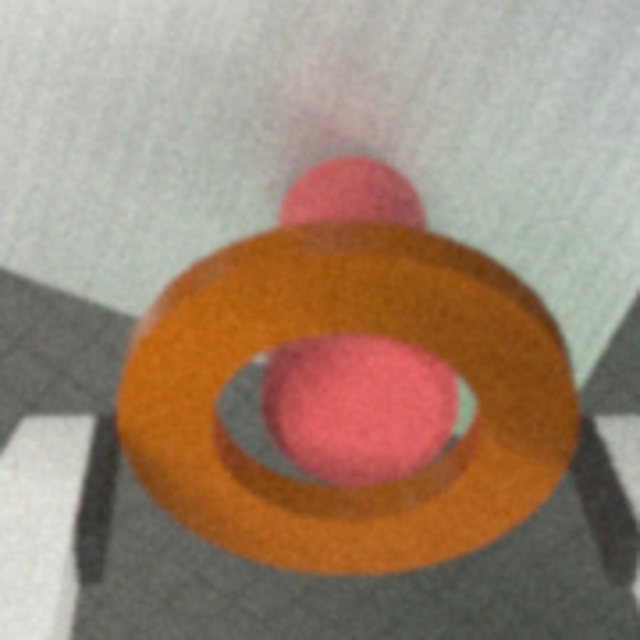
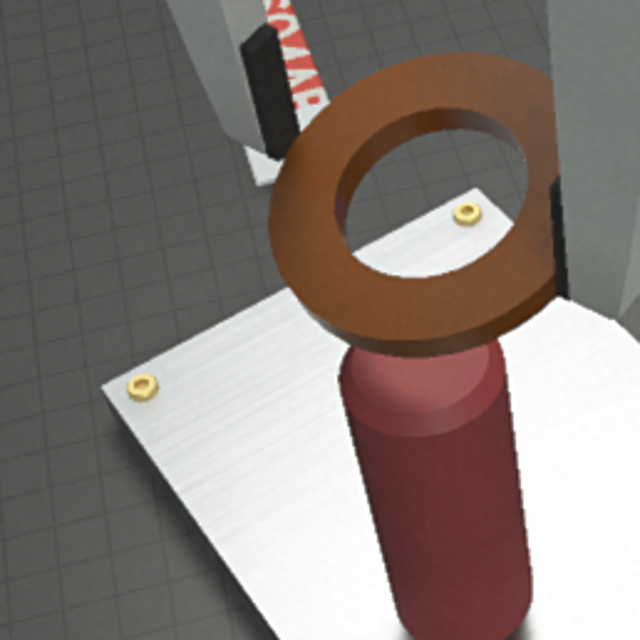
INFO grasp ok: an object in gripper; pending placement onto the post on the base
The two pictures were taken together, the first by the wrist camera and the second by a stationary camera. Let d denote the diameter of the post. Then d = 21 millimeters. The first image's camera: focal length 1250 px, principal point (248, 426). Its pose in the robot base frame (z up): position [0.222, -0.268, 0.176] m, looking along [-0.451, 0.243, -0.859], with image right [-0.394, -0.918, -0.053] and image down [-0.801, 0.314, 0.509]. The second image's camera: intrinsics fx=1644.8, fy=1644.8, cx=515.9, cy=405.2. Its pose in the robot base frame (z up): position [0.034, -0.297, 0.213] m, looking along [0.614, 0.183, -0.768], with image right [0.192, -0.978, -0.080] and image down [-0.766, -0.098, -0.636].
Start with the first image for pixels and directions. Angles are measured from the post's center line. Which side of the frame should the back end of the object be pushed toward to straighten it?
Right

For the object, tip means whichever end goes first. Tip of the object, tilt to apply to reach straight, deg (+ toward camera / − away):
-15°

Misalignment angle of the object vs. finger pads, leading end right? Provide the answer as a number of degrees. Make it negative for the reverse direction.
3

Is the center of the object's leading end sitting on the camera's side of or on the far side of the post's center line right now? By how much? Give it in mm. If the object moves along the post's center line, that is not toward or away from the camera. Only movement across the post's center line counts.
Camera's side, 10.5 mm

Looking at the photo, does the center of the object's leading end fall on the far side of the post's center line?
No
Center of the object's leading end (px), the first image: (345, 399)
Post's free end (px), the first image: (360, 413)
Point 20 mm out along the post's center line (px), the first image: (365, 523)
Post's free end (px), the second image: (419, 359)
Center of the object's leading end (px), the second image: (440, 210)
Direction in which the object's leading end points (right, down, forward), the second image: [0.23, 0.44, 0.87]
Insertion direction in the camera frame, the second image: [0.08, 0.64, 0.77]
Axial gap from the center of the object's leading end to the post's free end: 15.5 mm
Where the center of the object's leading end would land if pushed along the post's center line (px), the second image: (454, 299)
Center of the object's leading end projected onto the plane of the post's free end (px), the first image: (342, 323)

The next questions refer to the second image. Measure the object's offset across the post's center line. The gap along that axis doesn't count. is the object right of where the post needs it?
yes

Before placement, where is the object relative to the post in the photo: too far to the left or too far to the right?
It's too far to the right.
